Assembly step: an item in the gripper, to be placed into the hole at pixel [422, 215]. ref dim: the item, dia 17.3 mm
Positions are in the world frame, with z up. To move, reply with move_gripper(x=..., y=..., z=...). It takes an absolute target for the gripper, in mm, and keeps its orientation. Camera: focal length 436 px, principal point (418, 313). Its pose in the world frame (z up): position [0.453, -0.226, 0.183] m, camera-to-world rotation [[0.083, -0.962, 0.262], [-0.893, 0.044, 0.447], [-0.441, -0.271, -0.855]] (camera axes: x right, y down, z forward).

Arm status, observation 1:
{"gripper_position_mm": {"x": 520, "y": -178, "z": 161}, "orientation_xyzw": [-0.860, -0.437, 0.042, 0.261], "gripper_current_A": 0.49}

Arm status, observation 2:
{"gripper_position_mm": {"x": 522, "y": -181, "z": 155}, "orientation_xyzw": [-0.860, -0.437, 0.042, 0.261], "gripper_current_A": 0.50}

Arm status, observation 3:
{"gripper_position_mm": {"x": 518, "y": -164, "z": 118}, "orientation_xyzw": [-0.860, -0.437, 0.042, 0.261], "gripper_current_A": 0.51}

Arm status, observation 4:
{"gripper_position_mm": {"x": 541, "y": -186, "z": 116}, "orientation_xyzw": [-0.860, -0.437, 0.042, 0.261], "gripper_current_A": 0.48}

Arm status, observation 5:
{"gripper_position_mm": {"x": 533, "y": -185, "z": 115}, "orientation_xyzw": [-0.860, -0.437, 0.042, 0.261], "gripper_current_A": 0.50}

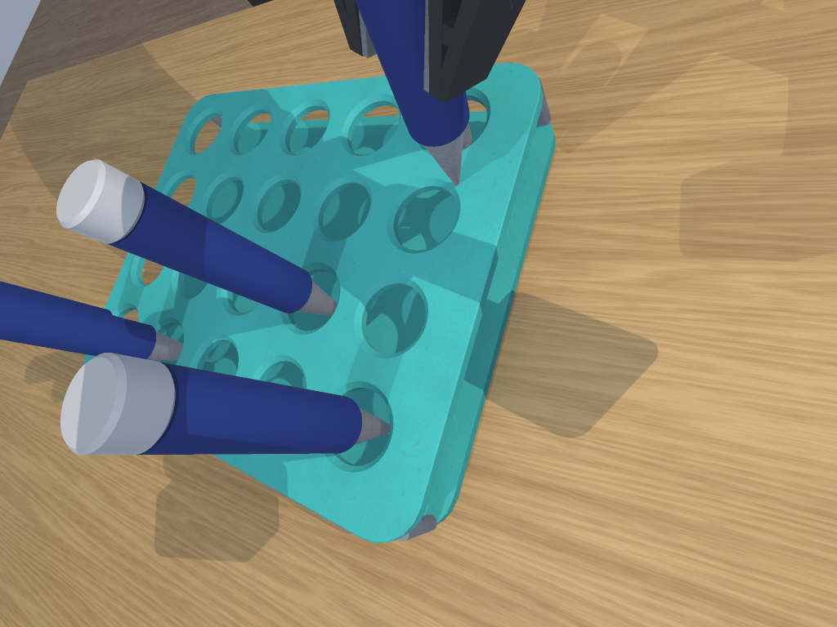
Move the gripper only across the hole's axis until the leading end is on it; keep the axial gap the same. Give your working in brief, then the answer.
Now at {"x": 533, "y": -185, "z": 115}
Move by {"x": -10, "y": 13, "z": 0}
x: 533 - 10 = 523
y: -185 + 13 = -172
z: 115 + 0 = 115
Answer: move_gripper(x=523, y=-172, z=115)
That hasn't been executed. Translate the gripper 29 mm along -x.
move_gripper(x=504, y=-185, z=115)
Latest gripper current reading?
0.50 A
